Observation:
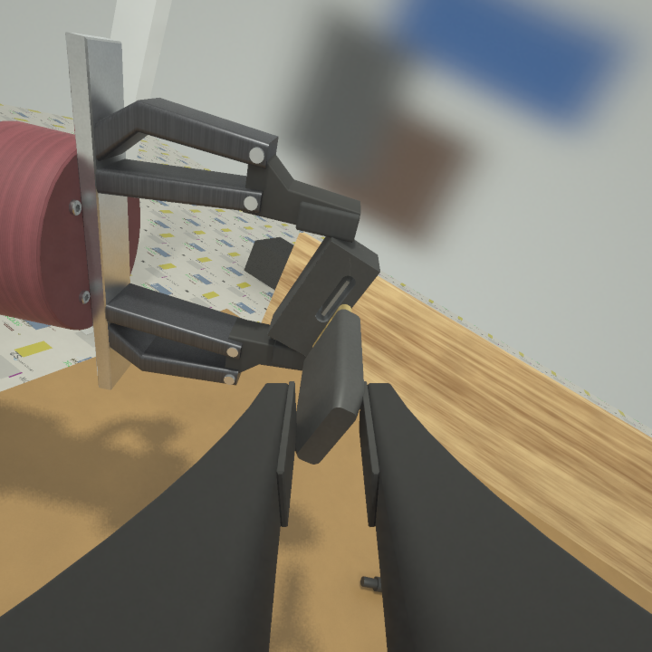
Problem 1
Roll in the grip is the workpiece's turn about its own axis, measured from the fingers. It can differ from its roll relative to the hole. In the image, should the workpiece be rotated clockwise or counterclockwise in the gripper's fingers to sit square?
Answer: counterclockwise
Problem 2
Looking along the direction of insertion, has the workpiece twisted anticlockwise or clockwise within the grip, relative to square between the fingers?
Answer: clockwise
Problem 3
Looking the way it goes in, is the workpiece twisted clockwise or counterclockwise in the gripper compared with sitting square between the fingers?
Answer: It's twisted clockwise in the gripper.
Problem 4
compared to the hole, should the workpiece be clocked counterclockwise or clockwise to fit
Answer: clockwise
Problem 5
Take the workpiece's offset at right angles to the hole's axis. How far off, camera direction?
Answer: 2.6 mm too far from the camera.
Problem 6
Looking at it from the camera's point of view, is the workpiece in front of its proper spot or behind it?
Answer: behind
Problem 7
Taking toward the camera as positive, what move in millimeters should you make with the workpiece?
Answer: 2.6 mm
